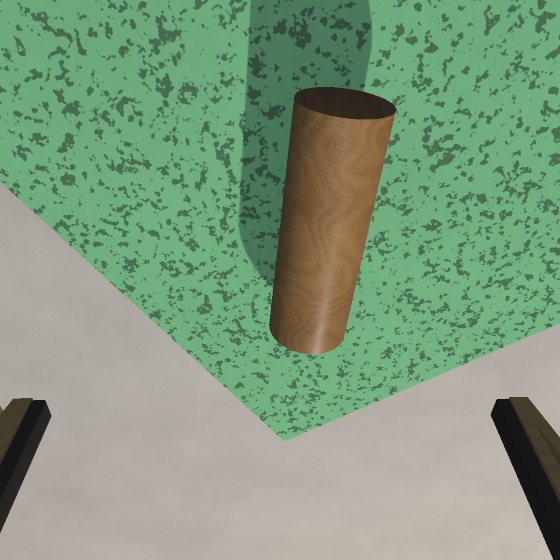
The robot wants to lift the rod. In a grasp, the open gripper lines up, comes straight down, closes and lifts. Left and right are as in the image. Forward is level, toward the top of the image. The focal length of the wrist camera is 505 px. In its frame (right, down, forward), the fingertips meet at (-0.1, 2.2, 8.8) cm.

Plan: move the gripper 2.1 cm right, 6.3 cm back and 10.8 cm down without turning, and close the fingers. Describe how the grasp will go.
It's held firmly, and lifts cleanly.
